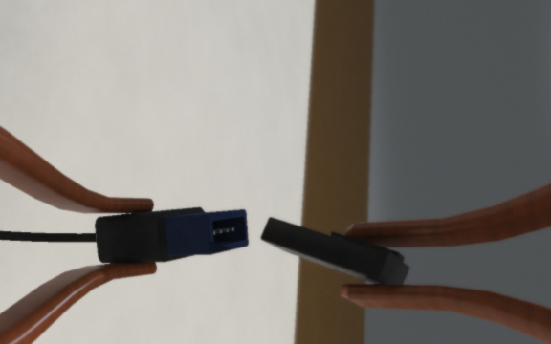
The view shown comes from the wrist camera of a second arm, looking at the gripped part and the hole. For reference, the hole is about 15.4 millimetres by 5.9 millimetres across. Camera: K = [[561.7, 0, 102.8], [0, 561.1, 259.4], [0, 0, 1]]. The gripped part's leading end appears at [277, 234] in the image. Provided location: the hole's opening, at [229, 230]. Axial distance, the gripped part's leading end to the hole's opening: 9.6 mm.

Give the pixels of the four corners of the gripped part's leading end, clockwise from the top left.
[268, 215], [295, 230], [285, 252], [259, 238]

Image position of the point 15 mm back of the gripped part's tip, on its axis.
[339, 255]

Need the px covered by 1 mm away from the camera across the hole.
2.1

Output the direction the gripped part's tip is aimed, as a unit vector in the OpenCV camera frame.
[-0.68, -0.33, 0.66]

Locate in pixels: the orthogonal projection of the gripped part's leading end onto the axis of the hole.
[268, 228]

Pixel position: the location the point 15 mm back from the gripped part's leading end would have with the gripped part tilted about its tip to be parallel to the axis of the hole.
[345, 231]

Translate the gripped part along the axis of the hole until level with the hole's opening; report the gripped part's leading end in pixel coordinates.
[239, 236]

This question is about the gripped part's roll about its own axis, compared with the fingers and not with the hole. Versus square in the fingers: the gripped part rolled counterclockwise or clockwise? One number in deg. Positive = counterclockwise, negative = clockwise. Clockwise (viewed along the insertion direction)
4

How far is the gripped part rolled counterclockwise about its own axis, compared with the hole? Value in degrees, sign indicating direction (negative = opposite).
-18

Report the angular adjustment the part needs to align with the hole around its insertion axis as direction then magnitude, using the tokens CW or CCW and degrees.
CCW 18

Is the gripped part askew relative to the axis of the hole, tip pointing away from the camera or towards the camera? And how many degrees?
4 deg away

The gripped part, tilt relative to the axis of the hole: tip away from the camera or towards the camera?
Away

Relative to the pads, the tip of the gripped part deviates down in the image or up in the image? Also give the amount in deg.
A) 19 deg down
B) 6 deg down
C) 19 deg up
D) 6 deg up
C

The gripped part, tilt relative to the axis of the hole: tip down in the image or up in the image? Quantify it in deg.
20 deg up

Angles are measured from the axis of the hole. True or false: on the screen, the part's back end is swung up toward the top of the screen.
False

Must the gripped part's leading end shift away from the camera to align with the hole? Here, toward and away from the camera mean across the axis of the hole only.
No

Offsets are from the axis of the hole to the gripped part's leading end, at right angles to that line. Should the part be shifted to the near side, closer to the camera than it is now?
Yes

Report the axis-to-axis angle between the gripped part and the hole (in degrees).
20
